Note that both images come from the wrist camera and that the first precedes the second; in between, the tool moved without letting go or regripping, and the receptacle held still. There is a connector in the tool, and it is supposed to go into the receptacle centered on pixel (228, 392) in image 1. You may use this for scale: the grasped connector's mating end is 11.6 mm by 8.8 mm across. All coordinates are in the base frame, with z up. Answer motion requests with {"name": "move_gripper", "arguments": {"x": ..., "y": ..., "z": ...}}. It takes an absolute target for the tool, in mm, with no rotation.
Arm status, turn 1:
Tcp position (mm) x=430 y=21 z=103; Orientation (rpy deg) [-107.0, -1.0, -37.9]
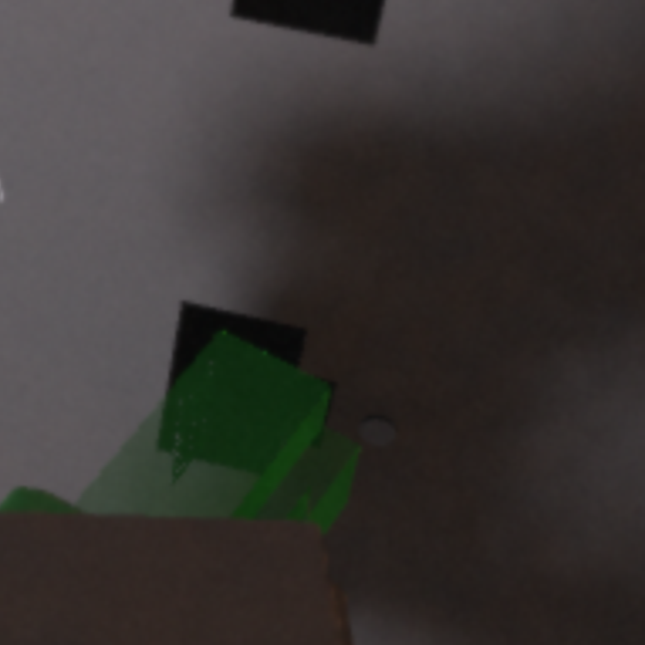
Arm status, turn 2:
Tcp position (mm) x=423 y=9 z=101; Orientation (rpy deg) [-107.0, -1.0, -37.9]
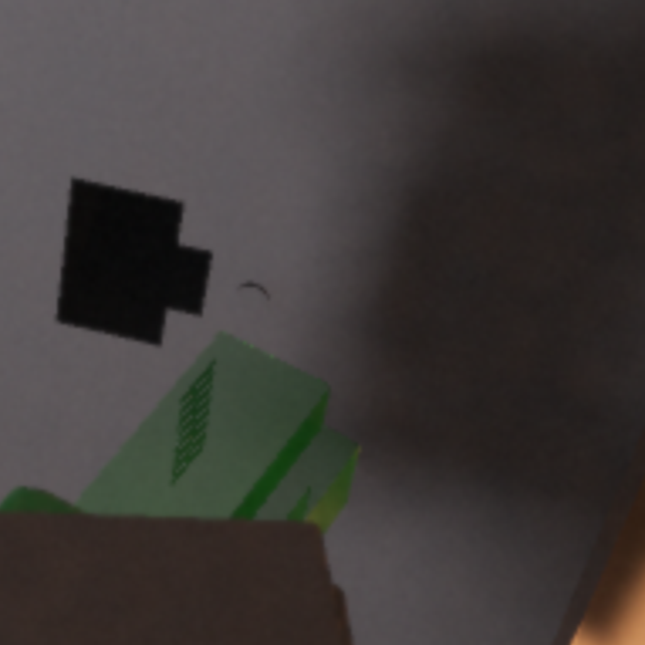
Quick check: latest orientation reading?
[-107.0, -1.0, -37.9]
